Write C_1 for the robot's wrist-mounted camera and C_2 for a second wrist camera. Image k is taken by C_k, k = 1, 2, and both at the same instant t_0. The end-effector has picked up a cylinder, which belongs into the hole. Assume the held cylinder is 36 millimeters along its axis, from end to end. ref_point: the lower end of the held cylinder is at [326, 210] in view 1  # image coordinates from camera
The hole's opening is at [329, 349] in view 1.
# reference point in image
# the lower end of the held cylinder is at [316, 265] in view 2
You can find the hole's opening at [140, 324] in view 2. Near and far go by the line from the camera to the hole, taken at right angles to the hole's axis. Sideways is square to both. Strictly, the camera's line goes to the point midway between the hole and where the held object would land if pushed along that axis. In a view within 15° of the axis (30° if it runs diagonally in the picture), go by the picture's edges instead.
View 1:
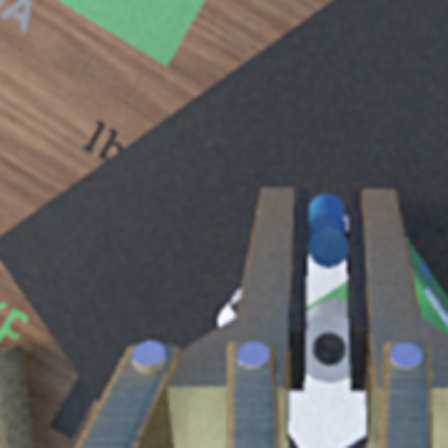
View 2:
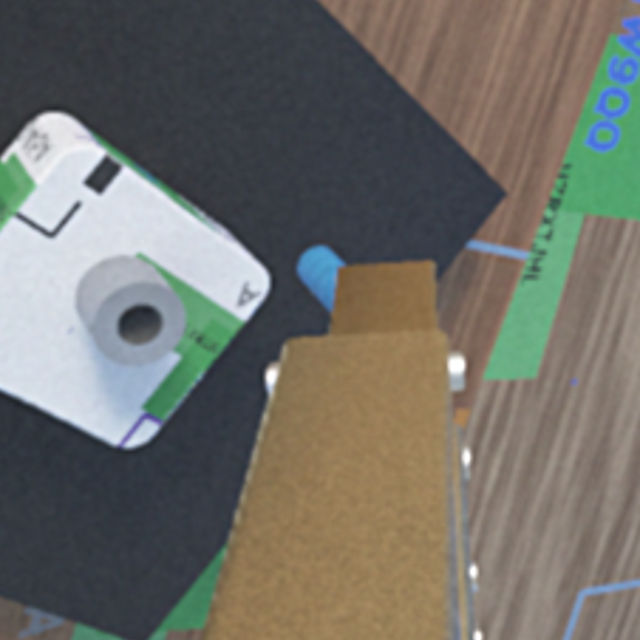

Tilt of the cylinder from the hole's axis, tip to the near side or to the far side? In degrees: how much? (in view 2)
6.4° to the near side

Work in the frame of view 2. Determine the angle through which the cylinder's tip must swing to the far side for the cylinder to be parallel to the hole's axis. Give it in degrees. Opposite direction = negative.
6.4

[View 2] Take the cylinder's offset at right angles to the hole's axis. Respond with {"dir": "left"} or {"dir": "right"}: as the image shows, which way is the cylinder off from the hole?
{"dir": "right"}

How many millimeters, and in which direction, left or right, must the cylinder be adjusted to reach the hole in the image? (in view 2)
29.3 mm, left
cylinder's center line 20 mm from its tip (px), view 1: [327, 229]
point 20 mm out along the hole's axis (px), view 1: [318, 382]
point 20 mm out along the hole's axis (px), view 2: [176, 376]
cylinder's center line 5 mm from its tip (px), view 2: [328, 278]
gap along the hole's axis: 2.7 mm
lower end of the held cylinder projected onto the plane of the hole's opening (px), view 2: [310, 259]
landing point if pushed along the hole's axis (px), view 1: [328, 208]
